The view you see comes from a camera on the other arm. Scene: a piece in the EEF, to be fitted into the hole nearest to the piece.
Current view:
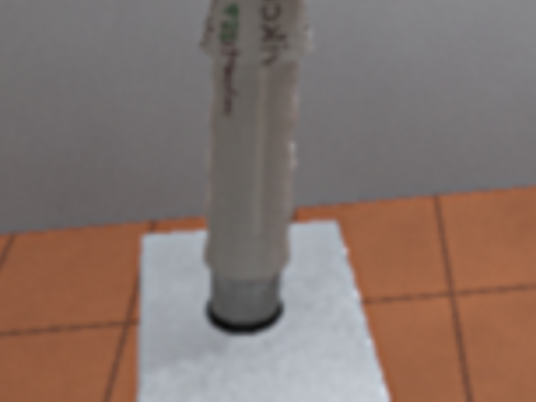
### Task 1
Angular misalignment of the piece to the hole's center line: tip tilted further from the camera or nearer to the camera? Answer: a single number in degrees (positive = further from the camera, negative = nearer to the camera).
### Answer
-5

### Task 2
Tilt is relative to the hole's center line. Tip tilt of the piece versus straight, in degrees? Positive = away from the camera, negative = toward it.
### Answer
-5°

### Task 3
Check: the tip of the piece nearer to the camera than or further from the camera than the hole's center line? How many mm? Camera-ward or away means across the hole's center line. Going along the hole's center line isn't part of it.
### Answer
0 mm

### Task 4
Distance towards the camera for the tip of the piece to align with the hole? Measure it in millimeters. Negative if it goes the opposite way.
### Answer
0
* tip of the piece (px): (245, 304)
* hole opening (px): (244, 308)
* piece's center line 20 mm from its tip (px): (251, 157)
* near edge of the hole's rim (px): (243, 334)
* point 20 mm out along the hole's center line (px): (247, 168)

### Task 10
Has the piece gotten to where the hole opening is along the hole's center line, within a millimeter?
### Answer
yes
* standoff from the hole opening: 1 mm
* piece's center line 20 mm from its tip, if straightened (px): (247, 163)
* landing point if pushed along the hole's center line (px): (245, 307)
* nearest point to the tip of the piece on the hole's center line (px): (244, 304)
